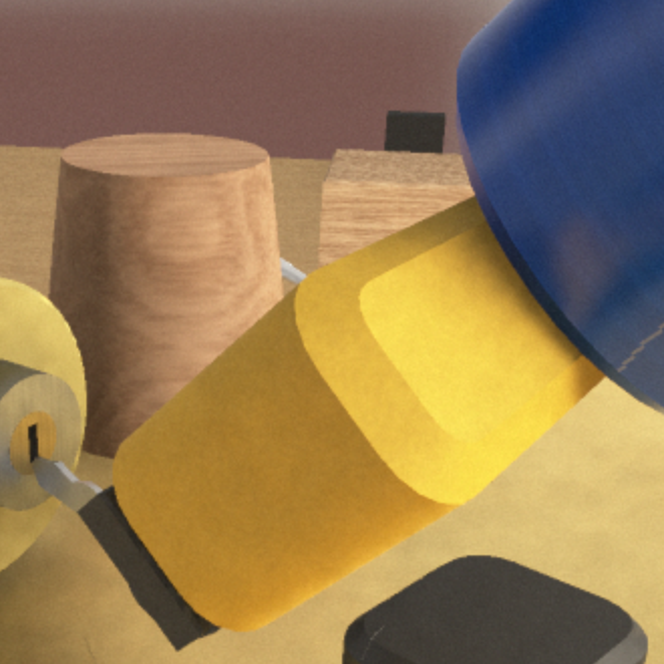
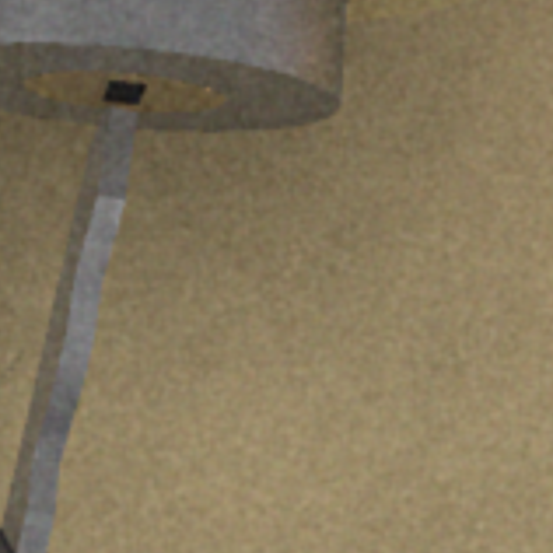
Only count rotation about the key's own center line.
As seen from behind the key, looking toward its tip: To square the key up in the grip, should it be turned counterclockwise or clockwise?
Counterclockwise
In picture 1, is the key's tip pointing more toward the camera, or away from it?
Away
